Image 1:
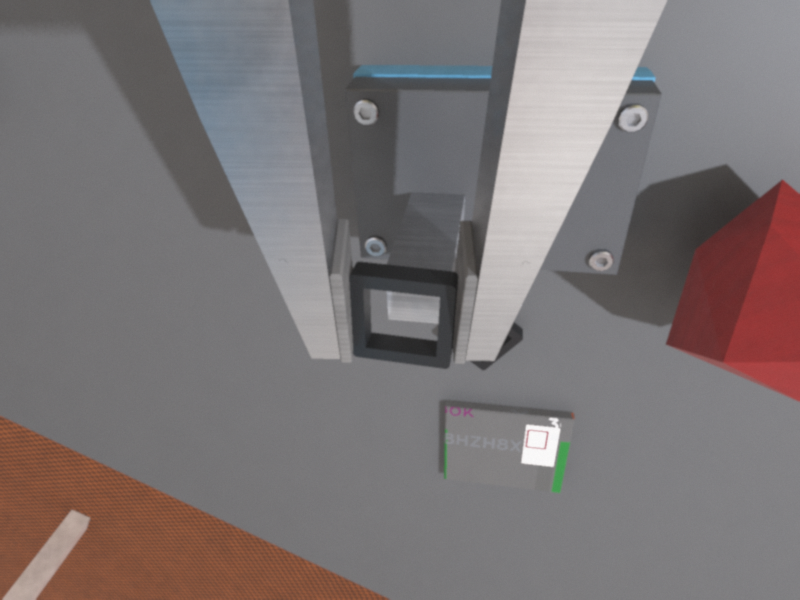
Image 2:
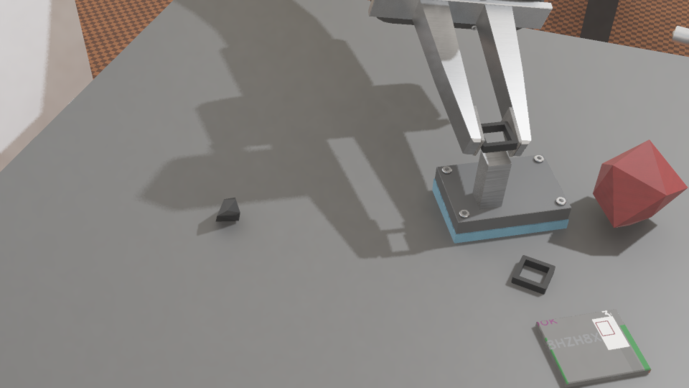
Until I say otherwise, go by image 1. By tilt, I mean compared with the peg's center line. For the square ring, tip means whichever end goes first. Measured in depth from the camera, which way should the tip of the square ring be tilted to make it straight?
Toward the camera
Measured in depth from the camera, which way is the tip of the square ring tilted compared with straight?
Away from the camera
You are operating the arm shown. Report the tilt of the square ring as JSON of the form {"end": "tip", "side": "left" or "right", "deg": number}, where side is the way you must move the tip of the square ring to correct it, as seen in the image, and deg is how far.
{"end": "tip", "side": "left", "deg": 2}
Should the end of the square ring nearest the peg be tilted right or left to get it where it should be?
left
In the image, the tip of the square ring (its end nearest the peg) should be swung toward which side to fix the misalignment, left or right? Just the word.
left
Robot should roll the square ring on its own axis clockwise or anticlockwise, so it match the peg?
anticlockwise
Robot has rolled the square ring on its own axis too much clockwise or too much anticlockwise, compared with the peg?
clockwise
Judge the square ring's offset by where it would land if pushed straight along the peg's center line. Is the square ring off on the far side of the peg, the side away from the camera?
No
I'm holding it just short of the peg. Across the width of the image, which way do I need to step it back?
To the right.
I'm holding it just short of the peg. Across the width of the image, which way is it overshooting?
To the left.
